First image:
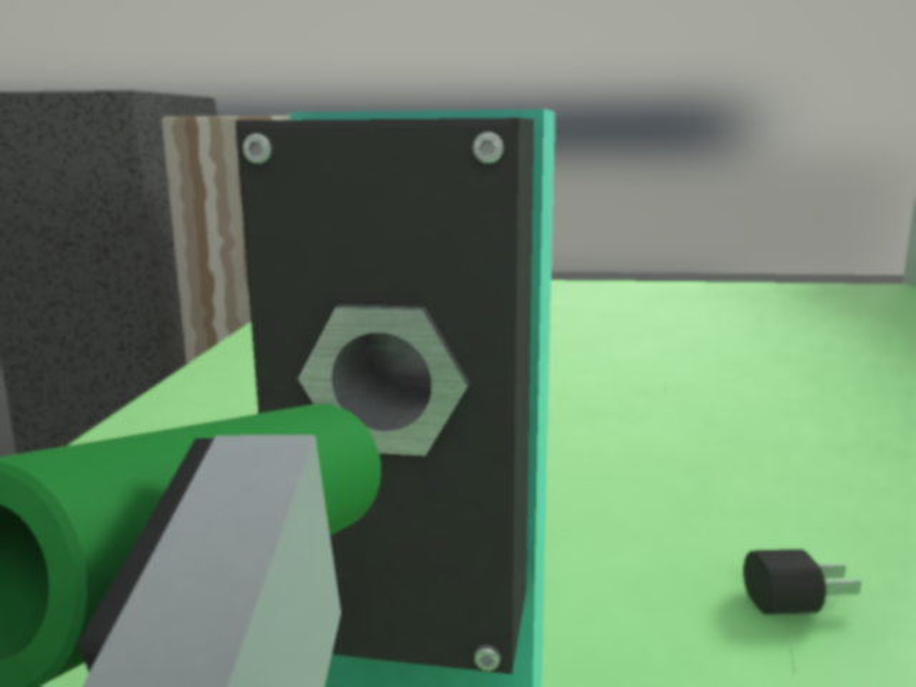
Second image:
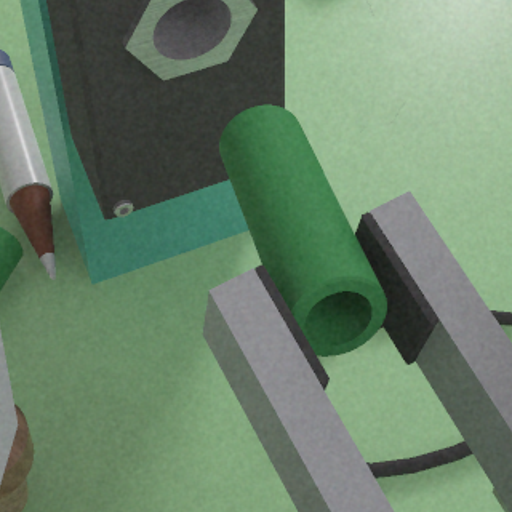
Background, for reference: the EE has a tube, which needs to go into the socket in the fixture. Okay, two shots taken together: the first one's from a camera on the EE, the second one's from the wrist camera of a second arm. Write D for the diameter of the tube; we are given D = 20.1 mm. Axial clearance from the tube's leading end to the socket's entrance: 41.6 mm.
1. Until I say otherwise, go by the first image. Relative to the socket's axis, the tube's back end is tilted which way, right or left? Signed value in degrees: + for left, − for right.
7.7

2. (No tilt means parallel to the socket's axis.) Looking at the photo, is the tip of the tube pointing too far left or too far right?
It's pointing too far right.
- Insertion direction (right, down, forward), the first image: [0.17, -0.26, 0.95]

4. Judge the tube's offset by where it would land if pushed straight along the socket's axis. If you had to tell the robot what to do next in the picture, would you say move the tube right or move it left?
I'd say move it left.

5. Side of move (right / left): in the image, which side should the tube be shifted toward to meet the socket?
Left

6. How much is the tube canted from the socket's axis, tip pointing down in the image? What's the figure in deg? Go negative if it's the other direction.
14.1
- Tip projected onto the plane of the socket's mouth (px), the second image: (199,28)
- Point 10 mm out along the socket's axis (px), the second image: (206,53)
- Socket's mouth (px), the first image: (381,382)
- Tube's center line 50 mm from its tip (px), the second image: (321,279)
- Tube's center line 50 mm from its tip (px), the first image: (88,545)
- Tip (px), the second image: (260,141)

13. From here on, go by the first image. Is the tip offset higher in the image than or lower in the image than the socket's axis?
Lower
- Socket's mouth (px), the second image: (192,28)
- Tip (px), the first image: (322,467)
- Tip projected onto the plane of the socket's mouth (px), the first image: (389,385)
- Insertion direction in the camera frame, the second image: [-0.39, -0.63, 0.67]
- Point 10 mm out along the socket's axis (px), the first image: (367,398)
